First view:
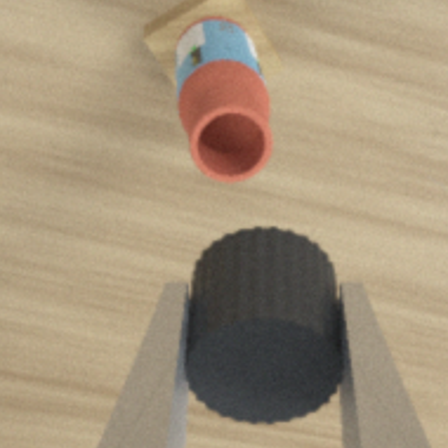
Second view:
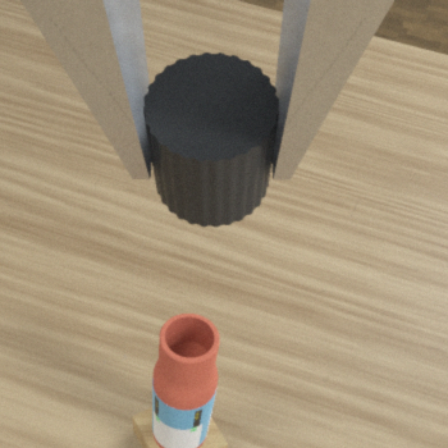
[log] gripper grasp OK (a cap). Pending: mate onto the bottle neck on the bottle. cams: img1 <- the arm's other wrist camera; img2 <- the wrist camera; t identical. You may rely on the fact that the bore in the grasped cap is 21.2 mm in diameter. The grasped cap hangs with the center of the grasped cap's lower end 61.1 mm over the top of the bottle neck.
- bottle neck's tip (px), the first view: (231, 145)
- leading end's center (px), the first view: (263, 280)
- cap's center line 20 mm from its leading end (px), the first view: (263, 371)
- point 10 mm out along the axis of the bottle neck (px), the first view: (234, 162)
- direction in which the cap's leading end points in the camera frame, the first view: [0.00, -0.59, 0.81]
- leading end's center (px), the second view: (212, 178)
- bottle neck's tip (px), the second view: (189, 336)
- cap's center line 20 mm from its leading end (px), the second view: (211, 106)
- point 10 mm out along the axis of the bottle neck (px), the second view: (191, 317)
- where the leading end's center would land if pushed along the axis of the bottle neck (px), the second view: (193, 337)
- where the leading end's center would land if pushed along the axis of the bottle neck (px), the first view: (236, 145)
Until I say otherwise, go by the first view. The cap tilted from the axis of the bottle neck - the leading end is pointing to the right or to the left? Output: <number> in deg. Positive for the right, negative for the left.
7.8
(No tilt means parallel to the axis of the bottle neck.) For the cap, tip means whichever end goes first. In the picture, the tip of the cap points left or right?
right
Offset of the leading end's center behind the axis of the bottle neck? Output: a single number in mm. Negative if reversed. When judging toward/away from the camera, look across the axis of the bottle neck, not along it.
0.3
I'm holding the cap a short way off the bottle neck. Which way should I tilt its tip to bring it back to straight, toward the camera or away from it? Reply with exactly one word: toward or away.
away
